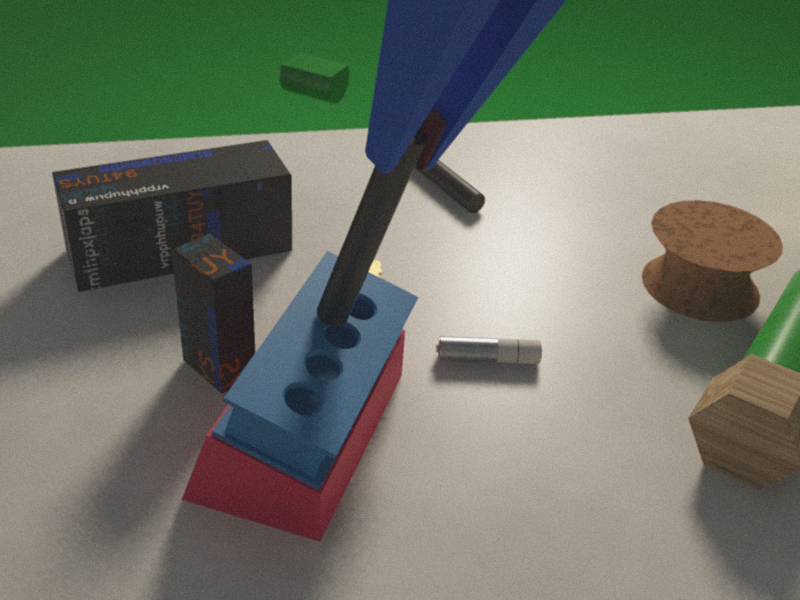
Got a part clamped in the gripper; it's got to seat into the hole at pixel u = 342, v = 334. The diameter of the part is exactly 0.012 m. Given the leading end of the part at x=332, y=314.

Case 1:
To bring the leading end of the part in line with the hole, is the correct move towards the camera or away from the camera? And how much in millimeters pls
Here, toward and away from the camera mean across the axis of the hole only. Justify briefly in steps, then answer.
Tip at x=332, y=314, hole at x=342, y=334
Gap along the axis ≈ 2.1 mm
Pushed straight in, it lands at x=330, y=318
Its miss has a component of 10.4 px away from the camera
Scale that way ≈ 1.86 px/mm
Offset = 10.4 / 1.86 = 5.6 mm
So: towards, 5.6 mm
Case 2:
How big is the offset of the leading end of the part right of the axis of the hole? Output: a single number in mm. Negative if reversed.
-6.2
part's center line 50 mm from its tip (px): x=375, y=211
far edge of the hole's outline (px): x=346, y=323
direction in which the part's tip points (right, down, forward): [-0.33, 0.69, 0.64]
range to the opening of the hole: 34.7 cm
